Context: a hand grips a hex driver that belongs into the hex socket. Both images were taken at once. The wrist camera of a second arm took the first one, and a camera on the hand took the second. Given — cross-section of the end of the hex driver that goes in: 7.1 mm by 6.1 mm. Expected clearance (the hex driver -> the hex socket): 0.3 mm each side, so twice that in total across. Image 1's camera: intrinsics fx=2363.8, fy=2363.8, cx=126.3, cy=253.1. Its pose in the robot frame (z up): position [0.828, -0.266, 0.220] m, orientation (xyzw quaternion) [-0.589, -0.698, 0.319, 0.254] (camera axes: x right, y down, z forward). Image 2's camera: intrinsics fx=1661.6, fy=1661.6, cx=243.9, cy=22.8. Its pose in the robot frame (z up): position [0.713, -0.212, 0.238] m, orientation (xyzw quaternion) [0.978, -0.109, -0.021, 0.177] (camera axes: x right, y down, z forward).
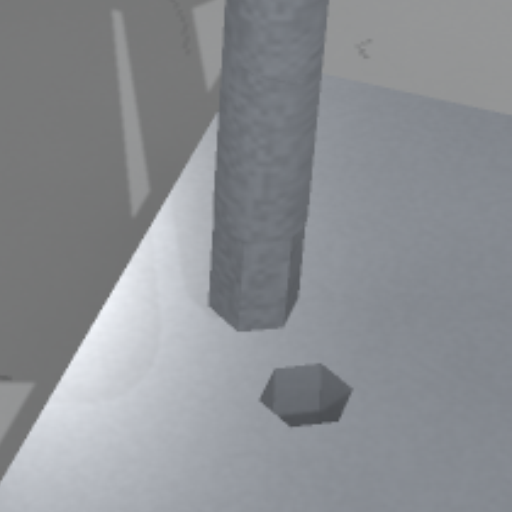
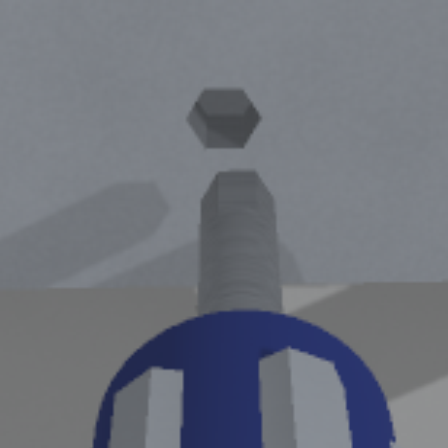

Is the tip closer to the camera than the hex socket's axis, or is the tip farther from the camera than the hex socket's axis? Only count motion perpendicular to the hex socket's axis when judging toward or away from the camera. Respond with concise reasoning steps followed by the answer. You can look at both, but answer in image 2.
Image 2: tip at [237, 198], hex socket at [223, 118]
Image 1: tip at [253, 305], hex socket at [306, 394]
Let g be the gap along the axis, d the offset away from image 2's camera, and s the offset to the right in image 2
s ≈ 1.5 mm
In image 2 it looks 7.6 mm out along the axis: 0.4 g + 0.91 d - 0.01 s = 7.6
In image 1 it looks 6.7 mm out along the axis: 0.7 g + 0.24 d - 0.67 s = 6.7
Solving: g = 9.6 mm, d = 4.2 mm
Final answer: Farther
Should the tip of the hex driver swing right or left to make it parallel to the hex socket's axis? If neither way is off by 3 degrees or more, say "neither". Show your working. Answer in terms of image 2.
Tip at [237, 198]
30 mm back along its center line: [241, 352]
If it were straight, that would be at [235, 368]
The difference has a component of 5.7 px right
At about 12.61 px/mm, that's 5.7 / 12.61 = 0.5 mm
Its back end leans asin(0.5 / 30) = 1° that way, so its tip points left
Final answer: neither
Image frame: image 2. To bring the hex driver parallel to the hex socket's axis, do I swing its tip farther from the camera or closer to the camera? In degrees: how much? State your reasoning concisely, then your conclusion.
If it were straight, the hex driver would be seen about 27° from end-on
It's seen about 24° from end-on
Its back end leans 27 - 24 = 3° closer to the camera, so its tip points farther from the camera
Final answer: 3 degrees closer
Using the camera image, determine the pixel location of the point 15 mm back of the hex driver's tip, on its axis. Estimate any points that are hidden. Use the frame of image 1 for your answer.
[264, 160]
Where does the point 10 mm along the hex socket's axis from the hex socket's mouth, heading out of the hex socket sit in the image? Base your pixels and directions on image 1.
[309, 303]
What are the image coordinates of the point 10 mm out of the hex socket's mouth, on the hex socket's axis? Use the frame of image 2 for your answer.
[222, 161]
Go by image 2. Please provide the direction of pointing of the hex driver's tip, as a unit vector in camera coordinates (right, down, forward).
[-0.01, -0.30, 0.95]
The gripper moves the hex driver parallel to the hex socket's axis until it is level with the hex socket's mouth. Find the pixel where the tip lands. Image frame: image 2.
[237, 155]
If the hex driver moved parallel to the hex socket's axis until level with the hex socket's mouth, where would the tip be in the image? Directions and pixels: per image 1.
[251, 393]
